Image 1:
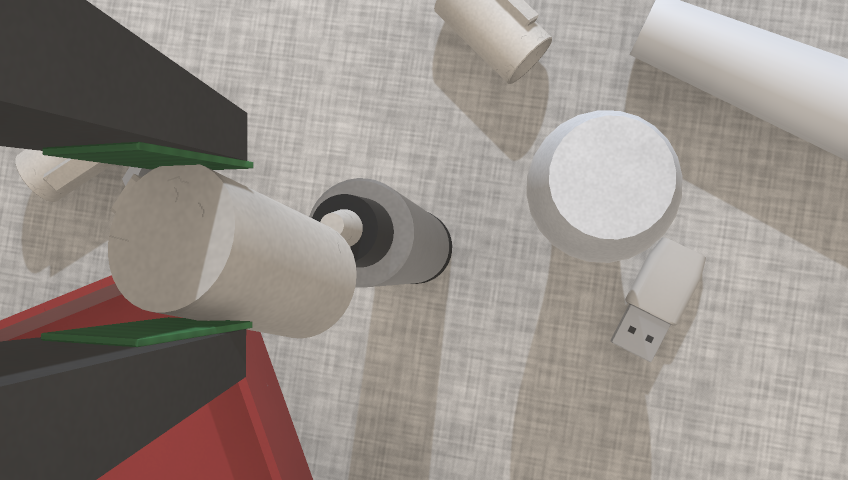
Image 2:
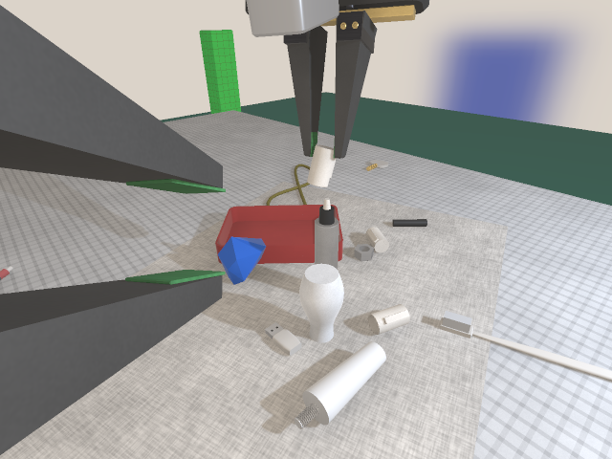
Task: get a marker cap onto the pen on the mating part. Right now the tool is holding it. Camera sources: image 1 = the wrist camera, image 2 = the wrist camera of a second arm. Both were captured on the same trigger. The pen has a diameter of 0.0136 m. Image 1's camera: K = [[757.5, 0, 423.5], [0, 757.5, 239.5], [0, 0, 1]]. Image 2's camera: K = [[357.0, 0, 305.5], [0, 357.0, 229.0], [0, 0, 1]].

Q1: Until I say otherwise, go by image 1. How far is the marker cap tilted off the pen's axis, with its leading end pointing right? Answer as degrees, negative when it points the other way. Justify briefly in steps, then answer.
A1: Leading end at [304, 279]
30 mm back along its center line: [171, 236]
If it were straight, that would be at [227, 281]
The difference has a component of 61.3 px left
At about 8.54 px/mm, that's 61.3 / 8.54 = 7.2 mm
Its tail end leans asin(7.2 / 30) = 14° that way, so its leading end points right
Answer: 14

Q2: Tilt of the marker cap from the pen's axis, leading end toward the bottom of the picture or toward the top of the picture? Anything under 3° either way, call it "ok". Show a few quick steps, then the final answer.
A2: Leading end at [304, 279]
30 mm back along its center line: [171, 236]
If it were straight, that would be at [227, 281]
The difference has a component of 46.0 px toward the top of the picture
At about 8.95 px/mm, that's 46.0 / 8.95 = 5.1 mm
Its tail end leans asin(5.1 / 30) = 10° that way, so its leading end points toward the bottom of the picture
Answer: down

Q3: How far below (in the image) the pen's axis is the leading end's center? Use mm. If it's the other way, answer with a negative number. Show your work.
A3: Leading end at [304, 279], pen at [331, 225]
Gap along the axis ≈ 11.6 mm
Pushed straight on, it lands at [324, 279]
Its miss has a component of 54.0 px toward the bottom of the picture
Scale that way ≈ 6.07 px/mm
Offset = 54.0 / 6.07 = 8.9 mm
Answer: 8.9
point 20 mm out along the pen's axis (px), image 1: [296, 216]
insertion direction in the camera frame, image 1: [0.13, 0.05, 0.99]
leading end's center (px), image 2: [317, 184]
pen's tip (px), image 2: [326, 198]
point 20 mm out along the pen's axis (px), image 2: [327, 176]
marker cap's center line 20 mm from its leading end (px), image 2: [323, 160]
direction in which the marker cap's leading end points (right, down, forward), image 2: [-0.23, 0.92, 0.33]
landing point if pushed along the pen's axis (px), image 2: [317, 196]

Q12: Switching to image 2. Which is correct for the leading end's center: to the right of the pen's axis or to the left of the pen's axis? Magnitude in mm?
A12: 8.1 mm left

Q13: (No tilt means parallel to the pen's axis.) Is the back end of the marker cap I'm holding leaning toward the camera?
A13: No.

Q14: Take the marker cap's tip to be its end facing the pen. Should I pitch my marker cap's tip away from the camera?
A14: Yes.
